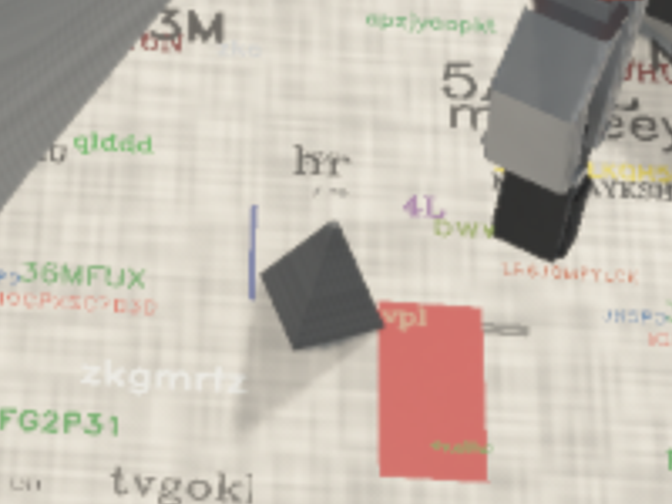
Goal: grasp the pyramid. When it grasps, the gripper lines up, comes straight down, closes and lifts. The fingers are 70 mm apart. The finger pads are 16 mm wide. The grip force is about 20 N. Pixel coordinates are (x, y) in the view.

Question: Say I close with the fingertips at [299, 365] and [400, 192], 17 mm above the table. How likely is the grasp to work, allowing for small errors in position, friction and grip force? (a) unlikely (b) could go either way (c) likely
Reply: b
